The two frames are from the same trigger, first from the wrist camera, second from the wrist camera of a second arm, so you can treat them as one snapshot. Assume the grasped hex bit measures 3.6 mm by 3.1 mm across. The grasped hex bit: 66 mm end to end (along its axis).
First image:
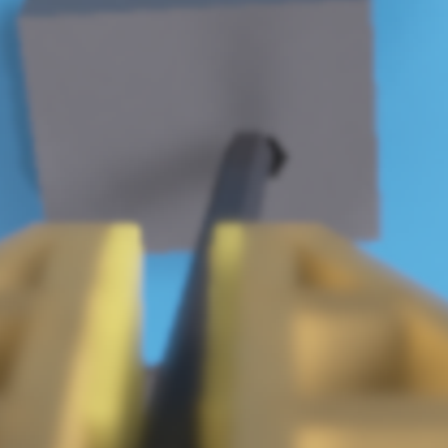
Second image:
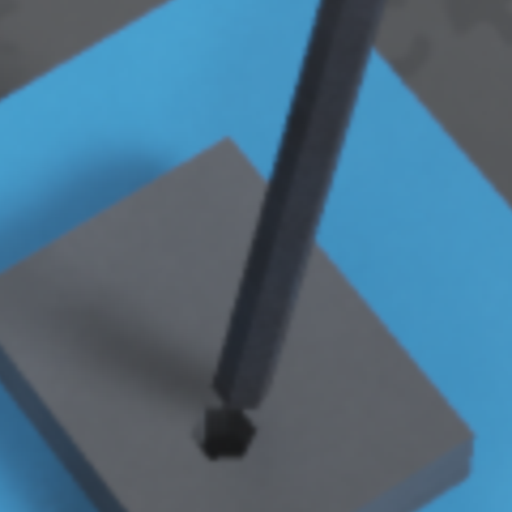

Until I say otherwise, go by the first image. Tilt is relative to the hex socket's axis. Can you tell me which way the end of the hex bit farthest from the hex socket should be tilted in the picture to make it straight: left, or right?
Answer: Right

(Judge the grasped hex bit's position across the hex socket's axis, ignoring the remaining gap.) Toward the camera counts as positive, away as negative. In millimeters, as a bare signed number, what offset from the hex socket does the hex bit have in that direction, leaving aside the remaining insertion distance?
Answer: 1.7

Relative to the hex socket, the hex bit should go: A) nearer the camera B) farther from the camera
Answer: B

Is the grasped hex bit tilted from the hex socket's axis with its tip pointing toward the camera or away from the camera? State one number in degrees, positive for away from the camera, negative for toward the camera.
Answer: 13

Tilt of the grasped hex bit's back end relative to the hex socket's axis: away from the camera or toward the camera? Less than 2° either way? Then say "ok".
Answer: toward

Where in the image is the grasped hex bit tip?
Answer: (248, 150)

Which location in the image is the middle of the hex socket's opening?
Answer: (261, 158)

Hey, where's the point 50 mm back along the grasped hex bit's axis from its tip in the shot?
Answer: (193, 372)

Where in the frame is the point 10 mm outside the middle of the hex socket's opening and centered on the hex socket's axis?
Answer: (260, 219)

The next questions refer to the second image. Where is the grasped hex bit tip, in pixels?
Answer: (239, 390)

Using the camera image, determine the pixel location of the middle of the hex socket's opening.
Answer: (223, 432)

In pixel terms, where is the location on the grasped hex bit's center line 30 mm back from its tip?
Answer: (332, 73)

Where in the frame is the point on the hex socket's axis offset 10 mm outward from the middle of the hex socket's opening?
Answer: (223, 357)

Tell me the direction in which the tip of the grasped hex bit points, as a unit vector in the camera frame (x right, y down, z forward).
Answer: [-0.15, 0.61, 0.78]

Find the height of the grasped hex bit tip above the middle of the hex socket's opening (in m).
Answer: 0.0023 m

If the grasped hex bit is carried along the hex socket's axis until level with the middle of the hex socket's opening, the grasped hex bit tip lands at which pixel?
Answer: (239, 407)

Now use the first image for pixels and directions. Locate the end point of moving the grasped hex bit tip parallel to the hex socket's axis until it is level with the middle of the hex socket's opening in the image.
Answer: (249, 137)

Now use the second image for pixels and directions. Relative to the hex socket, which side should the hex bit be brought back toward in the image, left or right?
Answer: Left

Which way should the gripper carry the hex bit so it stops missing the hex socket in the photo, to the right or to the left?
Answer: It should carry it to the left.

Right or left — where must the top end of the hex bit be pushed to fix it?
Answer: It must be pushed to the left.
